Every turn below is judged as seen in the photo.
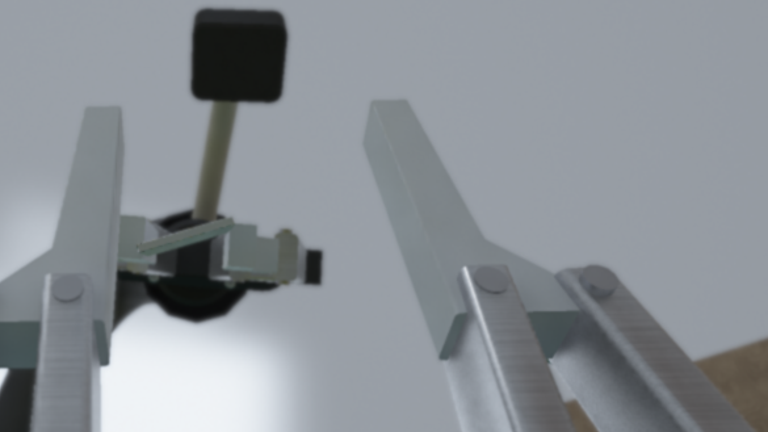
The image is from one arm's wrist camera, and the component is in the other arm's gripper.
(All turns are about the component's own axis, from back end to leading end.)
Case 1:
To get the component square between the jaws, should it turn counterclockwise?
no
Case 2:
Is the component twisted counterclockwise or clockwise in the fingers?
counterclockwise
